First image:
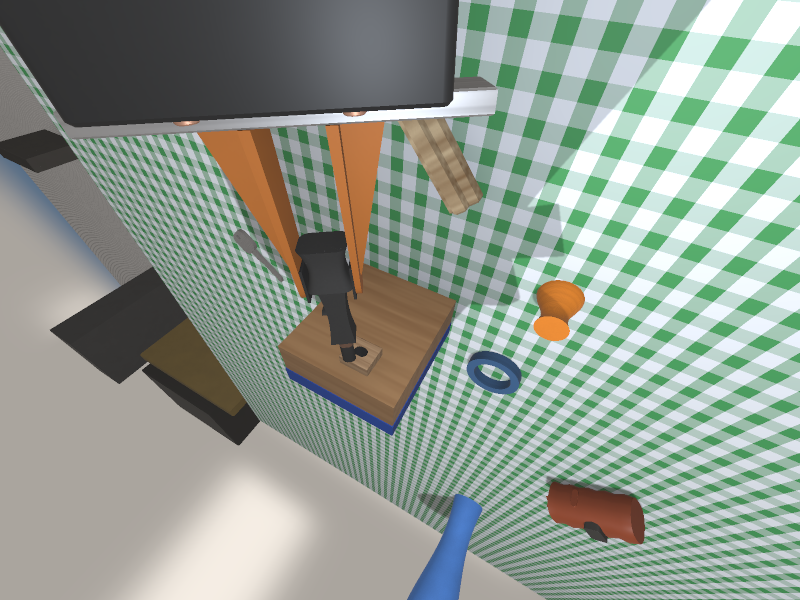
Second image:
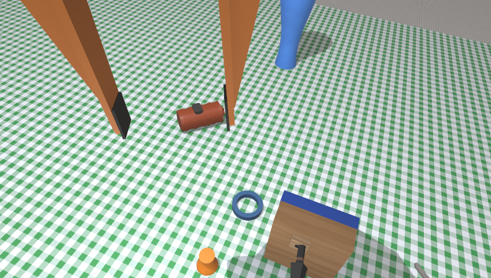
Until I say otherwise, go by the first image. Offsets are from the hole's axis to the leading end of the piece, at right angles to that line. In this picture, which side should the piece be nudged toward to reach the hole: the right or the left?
It should be nudged toward the right.

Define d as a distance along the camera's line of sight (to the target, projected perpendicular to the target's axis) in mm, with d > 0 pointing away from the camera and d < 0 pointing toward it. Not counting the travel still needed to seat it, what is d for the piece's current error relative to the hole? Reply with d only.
-3.9

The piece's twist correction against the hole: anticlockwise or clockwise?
The twist correction is clockwise.

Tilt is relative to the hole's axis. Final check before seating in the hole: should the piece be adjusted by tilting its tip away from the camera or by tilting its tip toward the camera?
It should be adjusted by tilting its tip 6.3° away from the camera.

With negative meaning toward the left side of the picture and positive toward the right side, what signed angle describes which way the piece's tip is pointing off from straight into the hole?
+3.9°

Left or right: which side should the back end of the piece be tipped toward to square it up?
Right

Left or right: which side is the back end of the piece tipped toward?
Left
